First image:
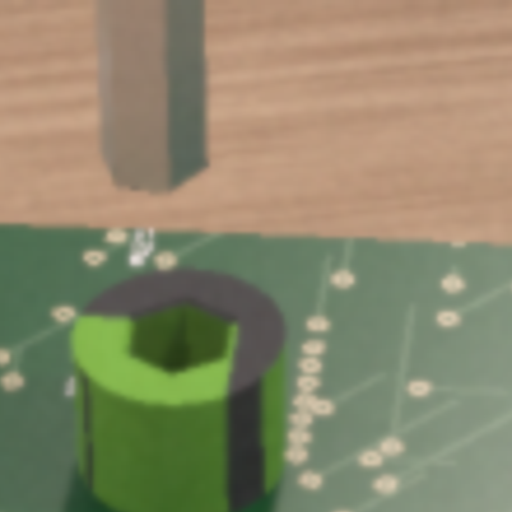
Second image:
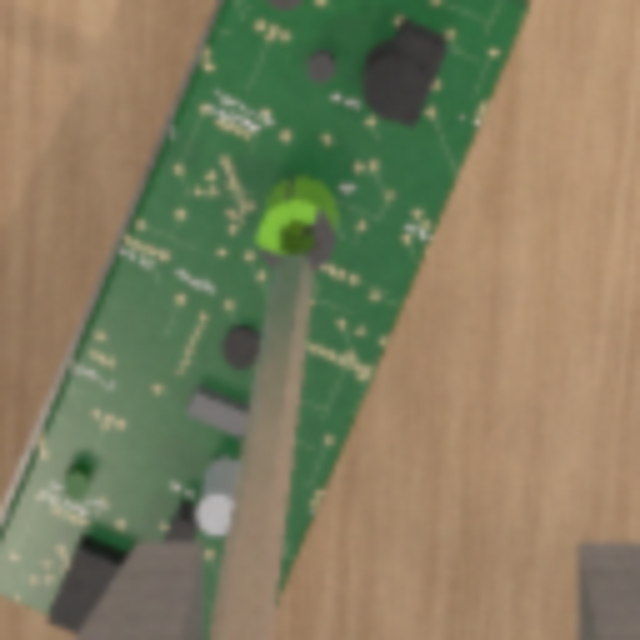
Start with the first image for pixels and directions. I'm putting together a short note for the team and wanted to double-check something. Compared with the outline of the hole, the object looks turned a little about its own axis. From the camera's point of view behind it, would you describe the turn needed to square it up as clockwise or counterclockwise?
Clockwise

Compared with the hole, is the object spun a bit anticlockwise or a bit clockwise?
anticlockwise

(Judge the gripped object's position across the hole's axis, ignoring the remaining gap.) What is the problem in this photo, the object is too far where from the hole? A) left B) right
A

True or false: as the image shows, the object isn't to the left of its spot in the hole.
False

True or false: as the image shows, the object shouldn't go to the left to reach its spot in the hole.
True
